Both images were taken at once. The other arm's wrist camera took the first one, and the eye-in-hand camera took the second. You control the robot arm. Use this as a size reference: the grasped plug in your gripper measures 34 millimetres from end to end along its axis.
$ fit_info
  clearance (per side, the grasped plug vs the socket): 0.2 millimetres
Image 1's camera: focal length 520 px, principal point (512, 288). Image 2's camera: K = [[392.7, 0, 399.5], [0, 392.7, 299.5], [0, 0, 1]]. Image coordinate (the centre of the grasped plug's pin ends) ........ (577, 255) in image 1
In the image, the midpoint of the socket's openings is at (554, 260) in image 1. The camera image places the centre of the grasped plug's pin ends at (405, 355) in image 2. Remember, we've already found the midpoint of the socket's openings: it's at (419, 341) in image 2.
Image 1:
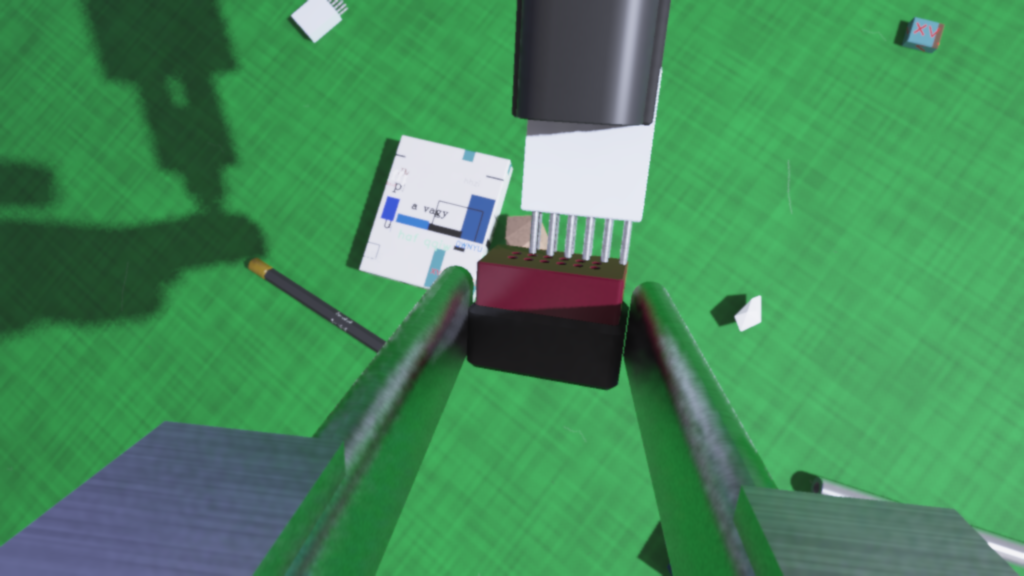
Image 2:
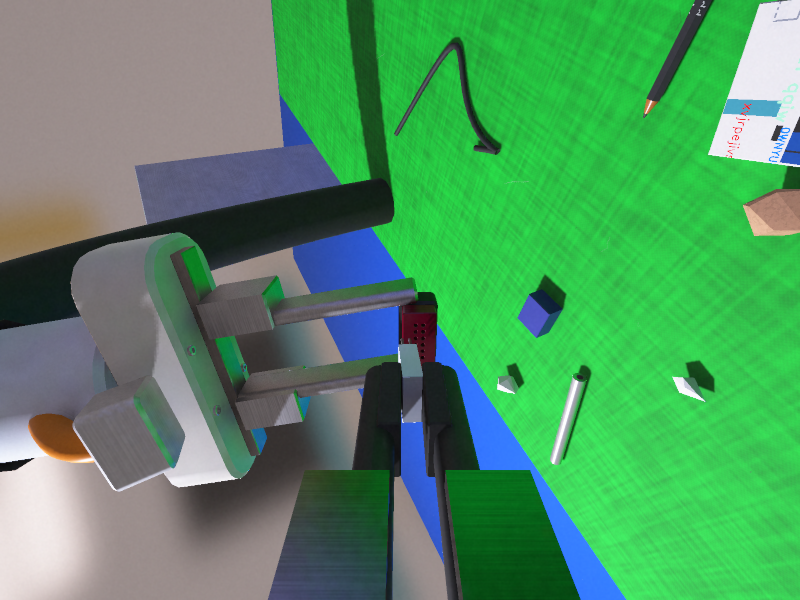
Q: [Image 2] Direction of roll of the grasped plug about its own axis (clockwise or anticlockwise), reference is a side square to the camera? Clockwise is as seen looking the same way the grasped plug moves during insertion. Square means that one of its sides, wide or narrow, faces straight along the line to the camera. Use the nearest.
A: Clockwise
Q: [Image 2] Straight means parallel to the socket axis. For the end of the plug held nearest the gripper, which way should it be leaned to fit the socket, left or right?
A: left
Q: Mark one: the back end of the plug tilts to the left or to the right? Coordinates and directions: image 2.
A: right
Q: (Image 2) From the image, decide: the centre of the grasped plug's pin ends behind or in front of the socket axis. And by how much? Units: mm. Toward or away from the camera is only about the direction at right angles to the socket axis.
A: Behind, 5 mm
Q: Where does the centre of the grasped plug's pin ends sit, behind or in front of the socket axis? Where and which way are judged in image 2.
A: Behind
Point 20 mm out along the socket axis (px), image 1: (562, 163)
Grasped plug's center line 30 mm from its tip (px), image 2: (411, 393)
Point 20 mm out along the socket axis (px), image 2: (422, 364)
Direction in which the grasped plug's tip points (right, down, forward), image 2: [-0.06, -0.38, 0.92]
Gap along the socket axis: 3 mm
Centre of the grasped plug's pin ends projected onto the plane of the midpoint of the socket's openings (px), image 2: (405, 352)
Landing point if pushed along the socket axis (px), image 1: (576, 272)
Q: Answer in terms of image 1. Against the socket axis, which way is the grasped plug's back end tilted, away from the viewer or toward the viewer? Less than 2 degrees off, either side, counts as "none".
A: Away
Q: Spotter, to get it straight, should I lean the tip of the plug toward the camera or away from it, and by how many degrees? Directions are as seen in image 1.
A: Away from the camera, 3°
